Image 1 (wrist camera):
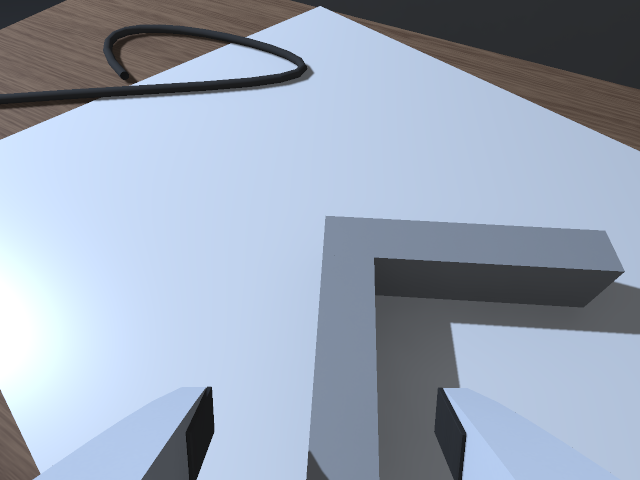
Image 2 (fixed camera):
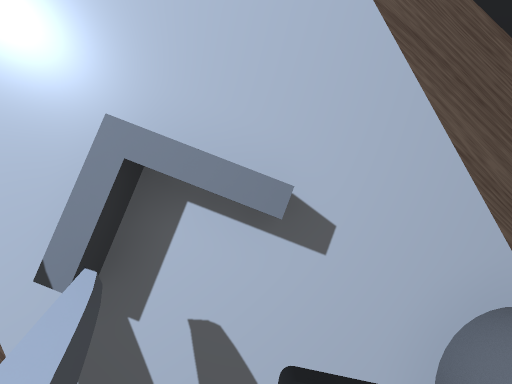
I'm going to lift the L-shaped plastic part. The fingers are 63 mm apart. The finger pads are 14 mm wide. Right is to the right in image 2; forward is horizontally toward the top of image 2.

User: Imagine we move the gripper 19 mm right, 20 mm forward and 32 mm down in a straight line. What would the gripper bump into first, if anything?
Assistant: Nothing
